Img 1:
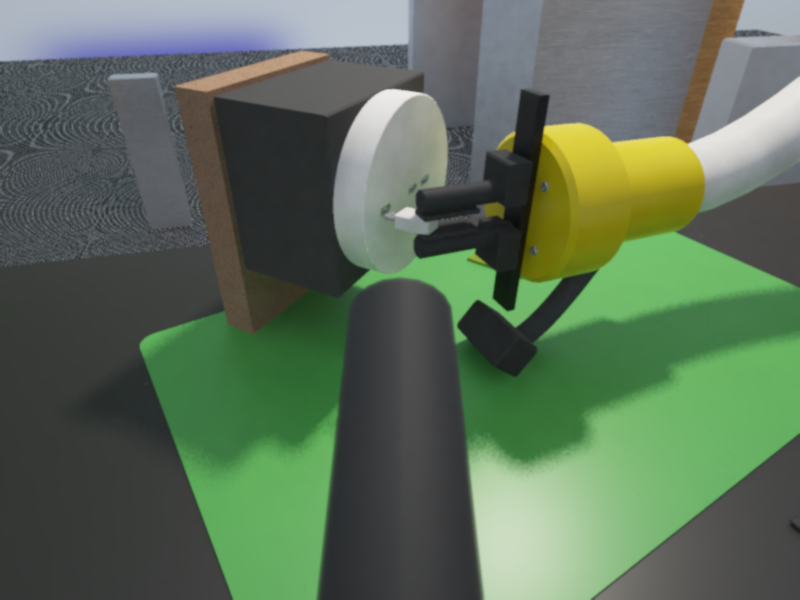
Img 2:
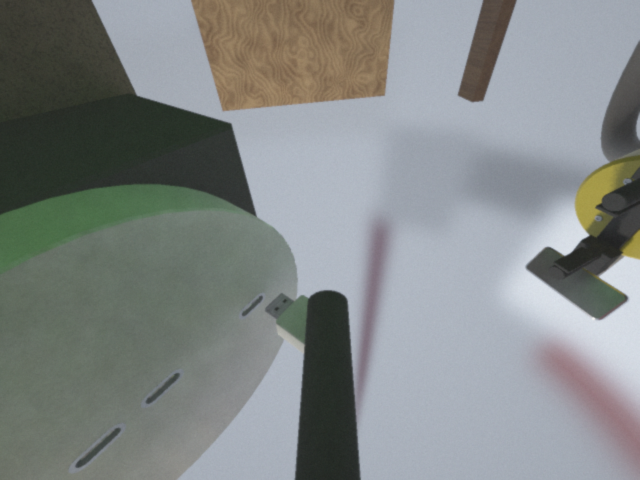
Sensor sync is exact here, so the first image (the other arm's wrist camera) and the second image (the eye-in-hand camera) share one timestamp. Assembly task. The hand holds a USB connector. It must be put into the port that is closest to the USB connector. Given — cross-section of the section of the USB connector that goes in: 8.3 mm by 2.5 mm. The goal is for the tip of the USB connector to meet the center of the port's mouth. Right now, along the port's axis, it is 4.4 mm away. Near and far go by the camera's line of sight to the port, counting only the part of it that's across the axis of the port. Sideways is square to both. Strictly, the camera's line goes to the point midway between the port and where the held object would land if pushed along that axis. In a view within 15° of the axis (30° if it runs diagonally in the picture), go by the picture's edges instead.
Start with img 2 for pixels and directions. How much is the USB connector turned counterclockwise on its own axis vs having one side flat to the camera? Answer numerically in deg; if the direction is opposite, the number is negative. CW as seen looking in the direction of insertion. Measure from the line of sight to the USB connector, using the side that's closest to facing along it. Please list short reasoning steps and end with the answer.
Across its tip, its midline runs from (264, 310) to (282, 293)
Square to the camera, that would run from (265, 312) to (281, 291)
So it's rolled about 24° clockwise
Answer: -24
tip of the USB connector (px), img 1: (388, 215)
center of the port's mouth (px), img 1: (385, 209)
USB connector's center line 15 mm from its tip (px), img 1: (414, 221)
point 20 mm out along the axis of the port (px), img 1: (420, 218)
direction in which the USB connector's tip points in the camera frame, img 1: [-0.87, -0.26, 0.43]
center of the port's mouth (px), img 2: (252, 305)
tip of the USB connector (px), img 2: (273, 301)
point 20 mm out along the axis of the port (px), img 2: (299, 341)
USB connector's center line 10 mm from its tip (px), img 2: (297, 318)
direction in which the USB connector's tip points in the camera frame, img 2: [-0.81, -0.39, 0.43]
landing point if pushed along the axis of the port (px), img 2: (264, 295)
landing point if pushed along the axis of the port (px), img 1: (380, 213)
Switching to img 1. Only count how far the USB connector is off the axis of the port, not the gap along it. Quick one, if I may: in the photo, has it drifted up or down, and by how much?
Down, 2.3 mm
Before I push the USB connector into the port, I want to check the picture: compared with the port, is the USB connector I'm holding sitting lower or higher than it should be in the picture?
lower
